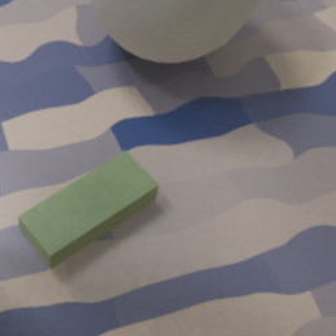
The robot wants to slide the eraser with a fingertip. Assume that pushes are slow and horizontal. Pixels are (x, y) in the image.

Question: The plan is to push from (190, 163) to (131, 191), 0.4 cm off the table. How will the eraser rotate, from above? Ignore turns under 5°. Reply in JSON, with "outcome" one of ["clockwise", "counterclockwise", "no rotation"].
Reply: {"outcome": "no rotation"}

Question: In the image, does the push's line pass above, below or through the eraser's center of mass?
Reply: Through it

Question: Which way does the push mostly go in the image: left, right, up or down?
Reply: left
